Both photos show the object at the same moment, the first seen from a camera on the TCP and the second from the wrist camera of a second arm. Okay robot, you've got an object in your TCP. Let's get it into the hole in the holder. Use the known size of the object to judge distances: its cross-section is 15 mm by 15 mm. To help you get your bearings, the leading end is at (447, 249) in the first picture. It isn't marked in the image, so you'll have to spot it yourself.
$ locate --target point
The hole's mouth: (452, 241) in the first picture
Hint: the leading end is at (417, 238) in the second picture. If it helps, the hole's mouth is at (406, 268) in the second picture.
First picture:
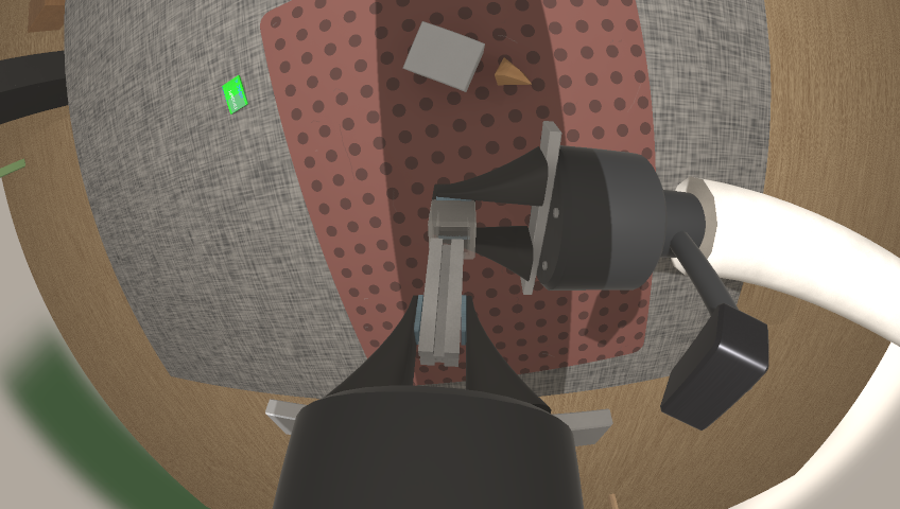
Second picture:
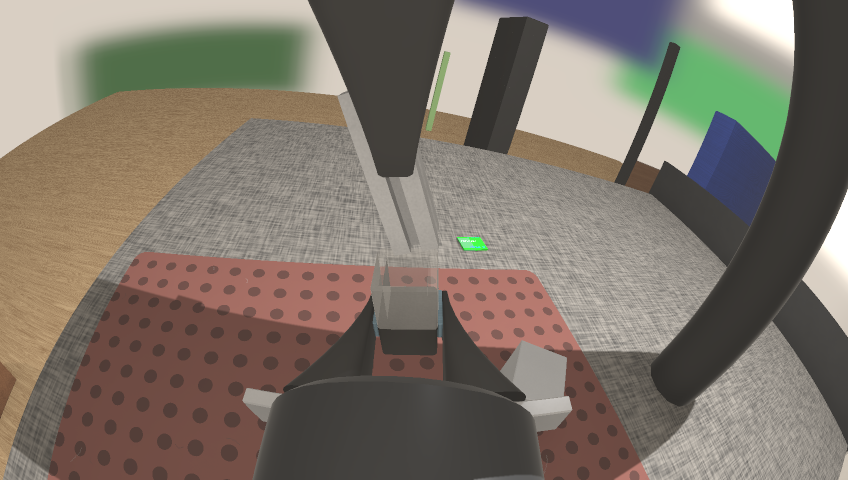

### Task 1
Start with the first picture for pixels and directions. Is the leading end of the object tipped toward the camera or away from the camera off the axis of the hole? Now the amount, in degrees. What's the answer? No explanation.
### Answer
Toward, 13°
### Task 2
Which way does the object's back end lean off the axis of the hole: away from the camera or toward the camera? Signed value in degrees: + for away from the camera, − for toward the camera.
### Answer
+13
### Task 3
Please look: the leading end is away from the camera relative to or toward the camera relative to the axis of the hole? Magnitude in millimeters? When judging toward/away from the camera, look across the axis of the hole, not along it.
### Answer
Toward, 4.4 mm
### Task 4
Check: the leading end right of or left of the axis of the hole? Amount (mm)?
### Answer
Left, 2.1 mm
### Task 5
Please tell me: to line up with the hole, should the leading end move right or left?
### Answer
Right
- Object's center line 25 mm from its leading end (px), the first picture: (443, 295)
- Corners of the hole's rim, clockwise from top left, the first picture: (435, 227), (468, 228), (467, 253), (436, 253)
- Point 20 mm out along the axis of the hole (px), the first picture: (450, 267)
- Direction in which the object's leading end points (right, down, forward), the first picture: [0.05, -0.78, 0.62]
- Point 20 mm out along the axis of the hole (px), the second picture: (403, 223)
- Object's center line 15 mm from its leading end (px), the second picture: (405, 201)
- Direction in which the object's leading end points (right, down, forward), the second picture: [0.23, 0.79, 0.56]
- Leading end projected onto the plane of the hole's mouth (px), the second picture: (418, 265)
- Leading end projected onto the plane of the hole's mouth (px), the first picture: (448, 233)
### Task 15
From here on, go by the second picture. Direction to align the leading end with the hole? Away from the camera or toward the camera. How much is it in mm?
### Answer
Toward, 1.5 mm
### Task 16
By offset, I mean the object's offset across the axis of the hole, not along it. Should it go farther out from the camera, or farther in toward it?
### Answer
Farther in toward the camera, 1.5 mm.
